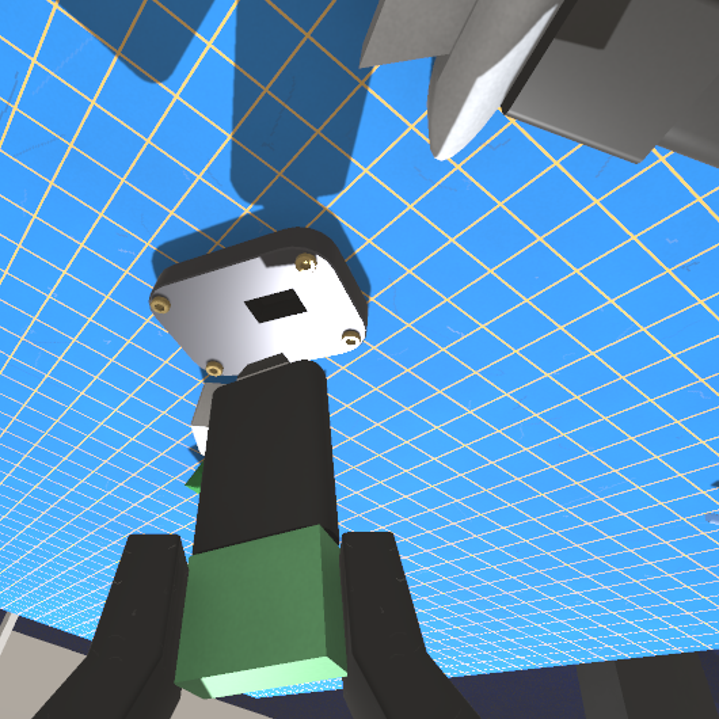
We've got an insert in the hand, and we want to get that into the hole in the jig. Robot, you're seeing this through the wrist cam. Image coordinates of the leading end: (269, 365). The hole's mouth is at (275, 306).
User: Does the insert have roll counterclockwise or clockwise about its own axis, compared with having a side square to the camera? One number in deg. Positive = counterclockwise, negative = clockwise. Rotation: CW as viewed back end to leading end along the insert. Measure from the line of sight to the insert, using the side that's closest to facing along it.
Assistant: 28
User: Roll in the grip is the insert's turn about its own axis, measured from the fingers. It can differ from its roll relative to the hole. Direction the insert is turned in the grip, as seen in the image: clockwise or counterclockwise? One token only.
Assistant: counterclockwise
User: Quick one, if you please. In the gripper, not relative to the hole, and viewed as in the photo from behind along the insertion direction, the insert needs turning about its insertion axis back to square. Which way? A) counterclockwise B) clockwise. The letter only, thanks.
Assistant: B
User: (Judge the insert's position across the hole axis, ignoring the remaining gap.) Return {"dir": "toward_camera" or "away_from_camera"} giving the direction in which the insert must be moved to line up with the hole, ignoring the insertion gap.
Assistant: {"dir": "toward_camera"}
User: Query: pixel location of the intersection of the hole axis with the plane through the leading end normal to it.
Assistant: (262, 359)
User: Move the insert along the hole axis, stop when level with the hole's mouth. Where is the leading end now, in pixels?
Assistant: (281, 311)
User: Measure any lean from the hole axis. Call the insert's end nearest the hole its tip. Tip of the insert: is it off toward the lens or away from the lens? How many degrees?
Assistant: Away from the lens, 6°
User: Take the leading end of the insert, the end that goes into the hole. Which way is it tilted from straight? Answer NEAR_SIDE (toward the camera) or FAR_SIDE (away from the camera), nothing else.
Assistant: FAR_SIDE
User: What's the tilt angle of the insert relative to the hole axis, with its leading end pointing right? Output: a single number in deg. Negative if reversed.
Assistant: -8
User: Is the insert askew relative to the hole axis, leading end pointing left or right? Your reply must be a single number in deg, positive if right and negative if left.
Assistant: -8
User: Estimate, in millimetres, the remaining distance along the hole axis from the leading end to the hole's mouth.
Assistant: 18 mm
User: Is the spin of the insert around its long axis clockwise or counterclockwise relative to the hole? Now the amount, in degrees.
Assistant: Clockwise, 1°
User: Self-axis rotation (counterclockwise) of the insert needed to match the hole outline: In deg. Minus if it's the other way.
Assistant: 1
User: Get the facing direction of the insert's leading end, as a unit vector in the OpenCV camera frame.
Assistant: [-0.01, -0.63, 0.77]
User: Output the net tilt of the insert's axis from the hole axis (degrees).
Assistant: 10°
